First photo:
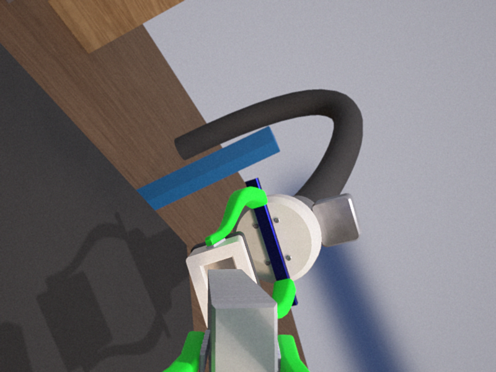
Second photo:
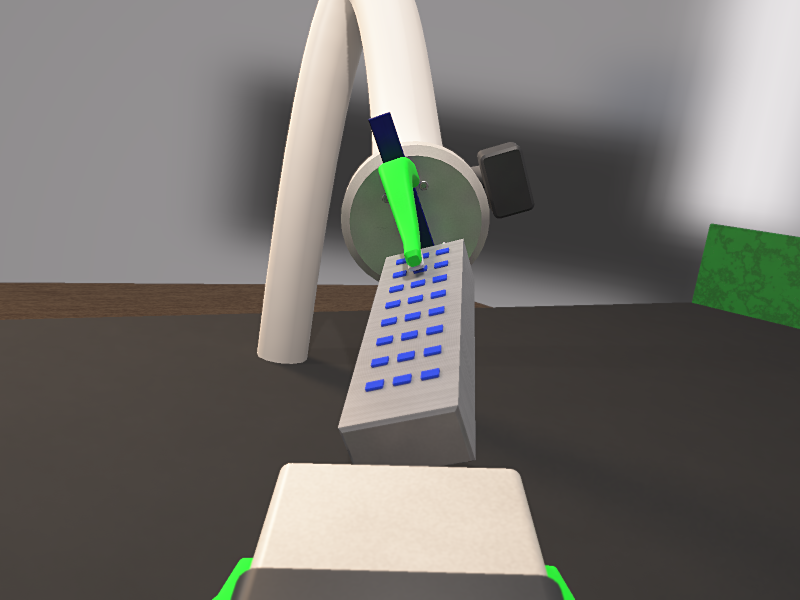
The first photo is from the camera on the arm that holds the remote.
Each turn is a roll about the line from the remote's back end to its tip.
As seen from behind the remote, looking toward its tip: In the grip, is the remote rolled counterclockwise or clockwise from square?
Counterclockwise

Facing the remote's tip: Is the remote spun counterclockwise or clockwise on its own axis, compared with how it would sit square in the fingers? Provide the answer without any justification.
Clockwise
